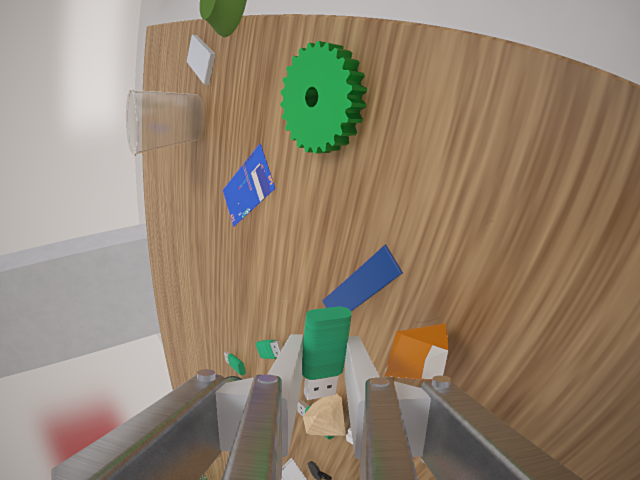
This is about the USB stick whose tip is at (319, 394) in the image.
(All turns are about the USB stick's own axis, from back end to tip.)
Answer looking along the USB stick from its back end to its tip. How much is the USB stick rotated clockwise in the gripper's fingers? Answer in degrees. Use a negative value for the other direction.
-20

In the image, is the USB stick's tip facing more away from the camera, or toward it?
Away

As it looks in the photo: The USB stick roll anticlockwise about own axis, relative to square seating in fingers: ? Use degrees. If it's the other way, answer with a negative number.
+20

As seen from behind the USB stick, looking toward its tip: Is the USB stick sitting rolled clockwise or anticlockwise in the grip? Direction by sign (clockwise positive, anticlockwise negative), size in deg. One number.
-20
